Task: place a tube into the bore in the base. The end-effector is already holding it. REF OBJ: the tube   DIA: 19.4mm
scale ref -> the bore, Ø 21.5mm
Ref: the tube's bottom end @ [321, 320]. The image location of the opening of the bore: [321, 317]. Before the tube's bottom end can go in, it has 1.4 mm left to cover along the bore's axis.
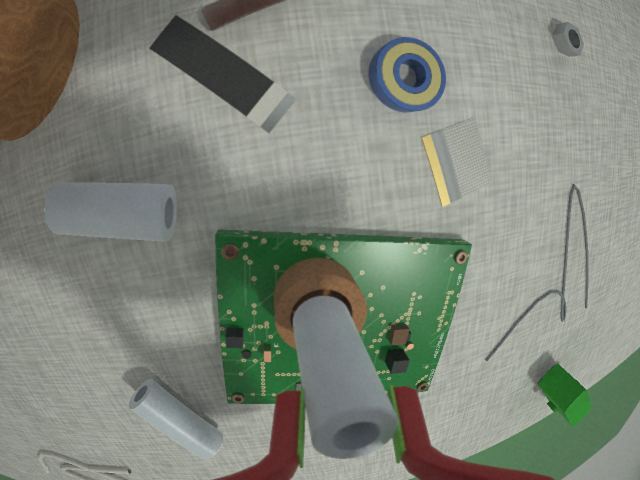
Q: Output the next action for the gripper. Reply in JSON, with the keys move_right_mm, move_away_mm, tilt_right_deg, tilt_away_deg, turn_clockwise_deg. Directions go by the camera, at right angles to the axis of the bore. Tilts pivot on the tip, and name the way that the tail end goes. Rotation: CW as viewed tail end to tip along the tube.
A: {"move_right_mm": 0.5, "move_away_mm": -0.6, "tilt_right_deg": 0, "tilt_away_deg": 0, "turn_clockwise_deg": 0}

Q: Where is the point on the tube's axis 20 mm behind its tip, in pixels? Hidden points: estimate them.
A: [332, 358]

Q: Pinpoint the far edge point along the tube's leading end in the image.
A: [327, 342]

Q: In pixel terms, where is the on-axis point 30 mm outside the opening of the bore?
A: [340, 376]

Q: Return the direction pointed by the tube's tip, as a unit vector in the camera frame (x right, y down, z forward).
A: [-0.15, -0.31, 0.94]

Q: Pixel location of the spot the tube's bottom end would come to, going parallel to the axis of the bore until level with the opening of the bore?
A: [320, 318]
